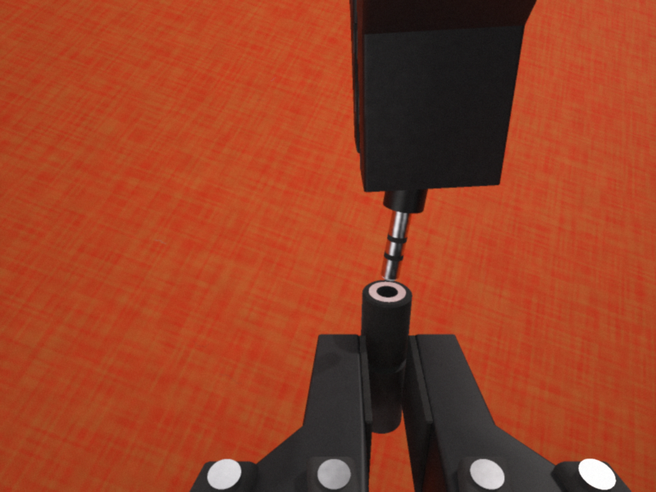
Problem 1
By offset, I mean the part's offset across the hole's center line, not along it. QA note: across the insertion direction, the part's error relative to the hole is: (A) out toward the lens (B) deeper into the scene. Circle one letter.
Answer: A
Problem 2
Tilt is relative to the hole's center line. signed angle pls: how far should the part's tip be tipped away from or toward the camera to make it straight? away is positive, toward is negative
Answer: +5°
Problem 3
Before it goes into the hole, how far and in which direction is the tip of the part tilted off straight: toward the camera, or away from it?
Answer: 5° toward the camera
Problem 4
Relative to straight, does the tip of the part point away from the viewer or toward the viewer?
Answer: toward
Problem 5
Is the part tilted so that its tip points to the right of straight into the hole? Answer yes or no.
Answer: no
